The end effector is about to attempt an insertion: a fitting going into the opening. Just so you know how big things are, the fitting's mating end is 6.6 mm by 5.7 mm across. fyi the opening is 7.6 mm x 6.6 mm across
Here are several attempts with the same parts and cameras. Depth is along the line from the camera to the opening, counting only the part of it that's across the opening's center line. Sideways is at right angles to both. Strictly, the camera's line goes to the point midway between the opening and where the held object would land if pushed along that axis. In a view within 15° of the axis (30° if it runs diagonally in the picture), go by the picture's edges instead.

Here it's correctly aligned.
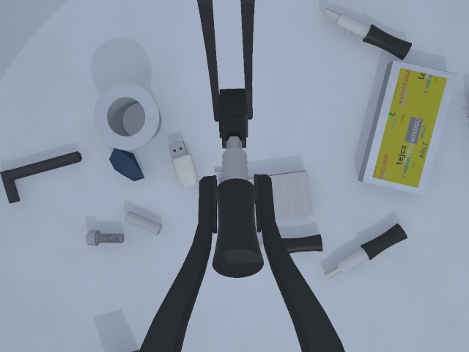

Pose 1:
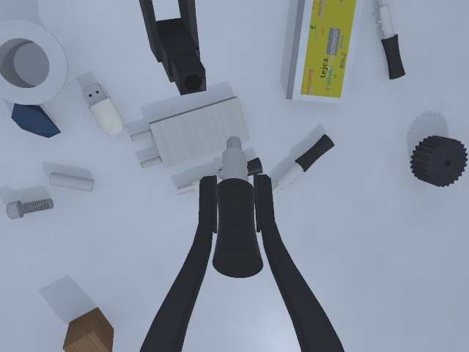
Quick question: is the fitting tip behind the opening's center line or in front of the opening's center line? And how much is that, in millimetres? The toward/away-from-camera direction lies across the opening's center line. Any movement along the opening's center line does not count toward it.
behind, 28 mm
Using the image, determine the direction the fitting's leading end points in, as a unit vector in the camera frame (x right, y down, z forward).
[-0.02, -0.55, 0.84]

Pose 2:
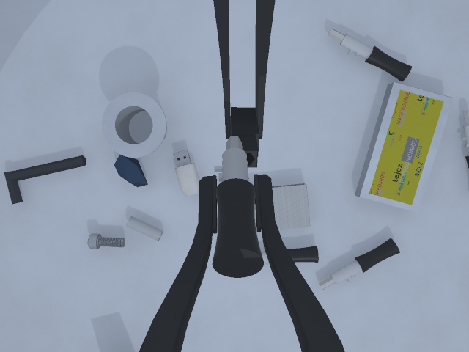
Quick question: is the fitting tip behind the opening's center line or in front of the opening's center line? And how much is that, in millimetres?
in front, 12 mm
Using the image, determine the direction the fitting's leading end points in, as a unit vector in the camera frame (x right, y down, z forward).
[-0.02, -0.55, 0.84]

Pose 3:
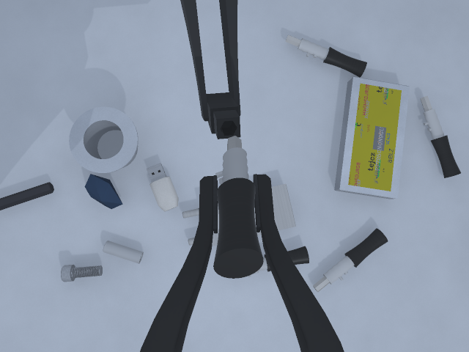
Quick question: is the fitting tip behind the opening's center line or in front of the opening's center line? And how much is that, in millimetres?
behind, 4 mm
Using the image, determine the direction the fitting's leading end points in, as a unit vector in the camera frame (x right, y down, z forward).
[-0.02, -0.55, 0.84]

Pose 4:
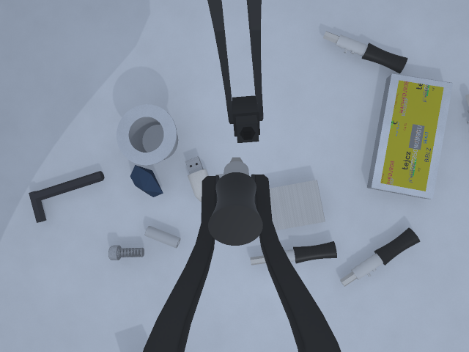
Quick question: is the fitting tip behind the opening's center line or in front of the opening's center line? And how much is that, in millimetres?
behind, 5 mm
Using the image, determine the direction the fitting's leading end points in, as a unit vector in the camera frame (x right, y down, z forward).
[0.01, -0.26, 0.97]

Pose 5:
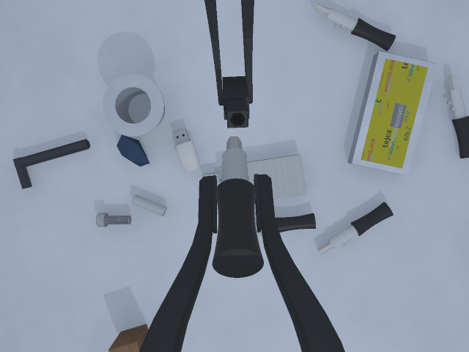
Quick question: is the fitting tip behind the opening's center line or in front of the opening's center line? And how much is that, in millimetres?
in front, 3 mm
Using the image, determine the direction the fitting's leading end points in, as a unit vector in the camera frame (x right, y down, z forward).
[-0.02, -0.55, 0.84]

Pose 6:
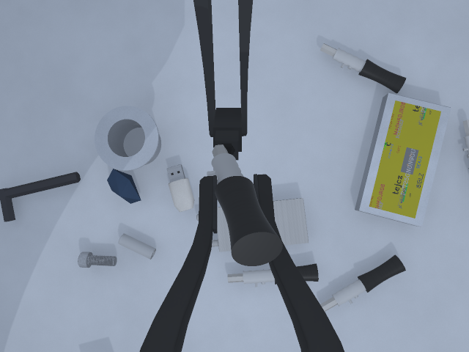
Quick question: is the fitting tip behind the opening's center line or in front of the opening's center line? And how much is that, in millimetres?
in front, 1 mm
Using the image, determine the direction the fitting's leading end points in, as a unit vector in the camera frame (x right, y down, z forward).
[-0.18, -0.43, 0.88]

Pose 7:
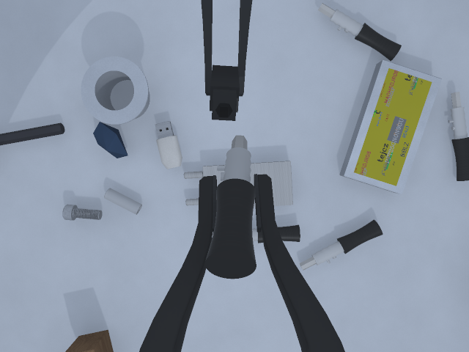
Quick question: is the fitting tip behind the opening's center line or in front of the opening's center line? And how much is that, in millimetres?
behind, 10 mm
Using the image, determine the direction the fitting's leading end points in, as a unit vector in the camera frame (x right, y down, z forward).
[0.05, -0.56, 0.83]
